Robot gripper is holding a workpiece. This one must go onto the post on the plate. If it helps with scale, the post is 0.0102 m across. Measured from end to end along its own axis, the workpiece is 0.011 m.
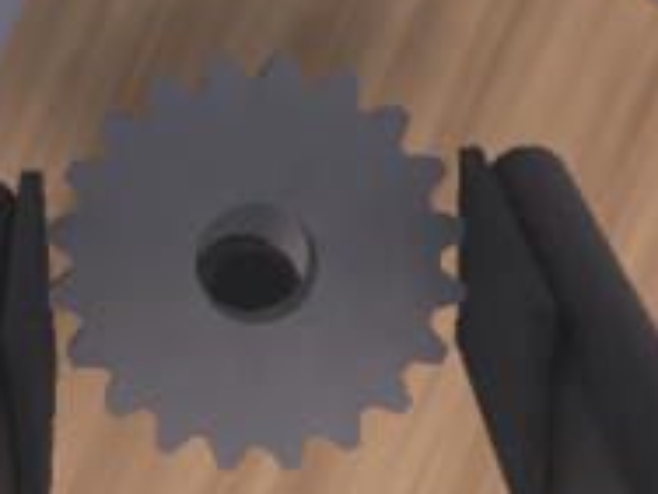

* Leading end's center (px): [250, 253]
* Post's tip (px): [251, 292]
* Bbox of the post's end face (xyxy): [210, 251, 291, 332]
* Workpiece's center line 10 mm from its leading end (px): [256, 262]
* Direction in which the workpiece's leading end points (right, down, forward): [0.01, -0.07, 1.00]
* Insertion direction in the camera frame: [0.01, -0.01, 1.00]
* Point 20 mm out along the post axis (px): [262, 302]
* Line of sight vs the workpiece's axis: 5 deg
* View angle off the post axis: 4 deg

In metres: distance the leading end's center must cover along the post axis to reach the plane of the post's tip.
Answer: Hard to tell when looking along the axis: roughly 0.0000 to 0.0160 m. A look from the side would settle it.
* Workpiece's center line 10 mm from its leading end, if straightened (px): [255, 256]
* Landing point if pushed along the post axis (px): [245, 251]

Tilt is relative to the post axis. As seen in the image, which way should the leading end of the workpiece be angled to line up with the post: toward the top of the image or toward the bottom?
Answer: bottom

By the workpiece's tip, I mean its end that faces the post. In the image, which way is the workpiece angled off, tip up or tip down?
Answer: Tip up

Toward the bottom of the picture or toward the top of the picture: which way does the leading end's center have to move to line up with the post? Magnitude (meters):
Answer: Down, 0.0040 m

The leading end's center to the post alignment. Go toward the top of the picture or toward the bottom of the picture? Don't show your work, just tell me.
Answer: Down

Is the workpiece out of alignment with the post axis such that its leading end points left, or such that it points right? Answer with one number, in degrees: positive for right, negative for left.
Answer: 0

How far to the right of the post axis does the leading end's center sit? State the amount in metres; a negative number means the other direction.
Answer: -0.0005
